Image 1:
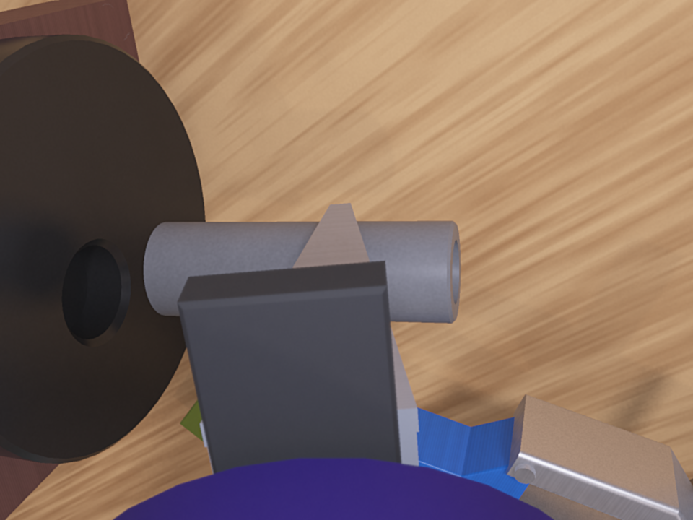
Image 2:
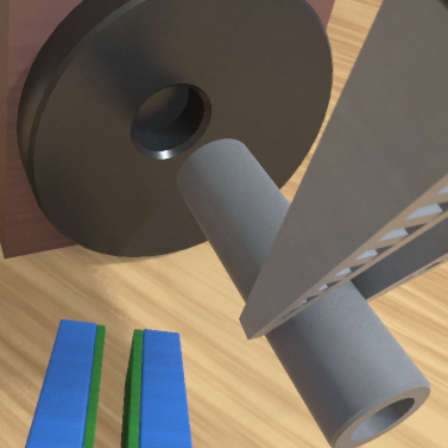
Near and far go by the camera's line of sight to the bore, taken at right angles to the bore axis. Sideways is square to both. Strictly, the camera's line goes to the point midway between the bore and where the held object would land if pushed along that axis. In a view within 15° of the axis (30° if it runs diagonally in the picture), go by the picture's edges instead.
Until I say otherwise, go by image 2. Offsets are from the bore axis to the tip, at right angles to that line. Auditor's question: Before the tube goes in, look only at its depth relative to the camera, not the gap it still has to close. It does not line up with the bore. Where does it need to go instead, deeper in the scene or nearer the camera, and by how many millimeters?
Nearer the camera, 7.4 mm

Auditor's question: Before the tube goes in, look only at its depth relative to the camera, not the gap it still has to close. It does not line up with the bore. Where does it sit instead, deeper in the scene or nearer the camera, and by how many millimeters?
Deeper in the scene, 7.4 mm

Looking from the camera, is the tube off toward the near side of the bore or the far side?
Far side

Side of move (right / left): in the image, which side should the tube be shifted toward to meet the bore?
Left

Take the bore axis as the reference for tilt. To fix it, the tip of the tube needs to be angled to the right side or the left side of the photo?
It needs to be angled to the left side.

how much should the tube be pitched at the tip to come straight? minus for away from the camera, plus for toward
-4°

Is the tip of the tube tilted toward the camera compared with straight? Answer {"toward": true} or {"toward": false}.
{"toward": true}

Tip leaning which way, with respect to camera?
Toward the camera.
